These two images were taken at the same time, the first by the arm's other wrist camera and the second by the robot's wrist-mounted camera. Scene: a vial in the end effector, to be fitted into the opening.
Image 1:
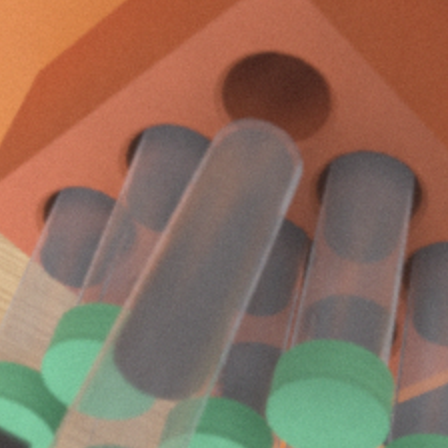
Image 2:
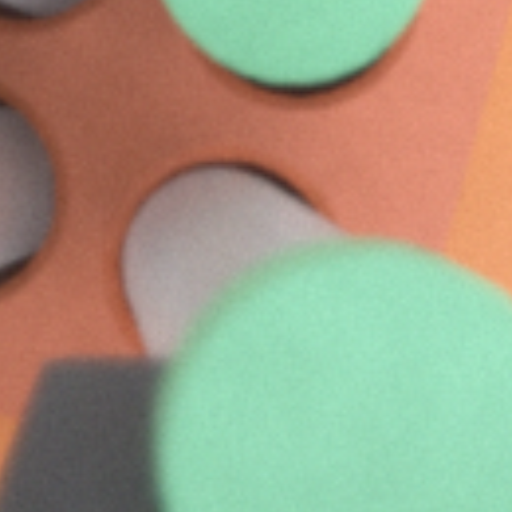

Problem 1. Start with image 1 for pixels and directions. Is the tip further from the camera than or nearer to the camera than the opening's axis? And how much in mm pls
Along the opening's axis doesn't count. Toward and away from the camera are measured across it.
further, 1.0 mm

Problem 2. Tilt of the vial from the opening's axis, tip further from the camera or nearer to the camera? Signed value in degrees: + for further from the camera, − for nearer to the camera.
4

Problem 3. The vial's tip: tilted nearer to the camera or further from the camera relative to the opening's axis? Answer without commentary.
further

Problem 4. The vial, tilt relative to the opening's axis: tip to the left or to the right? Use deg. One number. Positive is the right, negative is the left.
5

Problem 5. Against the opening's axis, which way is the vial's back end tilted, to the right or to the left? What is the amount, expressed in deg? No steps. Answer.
left, 5°

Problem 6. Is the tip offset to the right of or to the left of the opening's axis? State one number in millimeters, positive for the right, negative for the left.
-0.3

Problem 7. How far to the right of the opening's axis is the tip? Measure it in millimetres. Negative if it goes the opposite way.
-0.3
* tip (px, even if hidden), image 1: [257, 157]
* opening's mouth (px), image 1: [274, 103]
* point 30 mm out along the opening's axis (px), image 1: [237, 233]
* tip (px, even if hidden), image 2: [217, 263]
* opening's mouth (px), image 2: [224, 267]
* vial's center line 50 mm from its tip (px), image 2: [288, 352]
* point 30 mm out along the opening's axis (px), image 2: [206, 293]
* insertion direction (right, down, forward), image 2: [0.00, -0.12, 0.99]
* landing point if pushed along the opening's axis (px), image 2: [223, 254]
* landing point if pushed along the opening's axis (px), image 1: [271, 107]

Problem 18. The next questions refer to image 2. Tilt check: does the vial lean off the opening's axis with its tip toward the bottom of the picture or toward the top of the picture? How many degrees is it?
up, 2°

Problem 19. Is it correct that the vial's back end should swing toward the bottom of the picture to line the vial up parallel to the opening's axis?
no
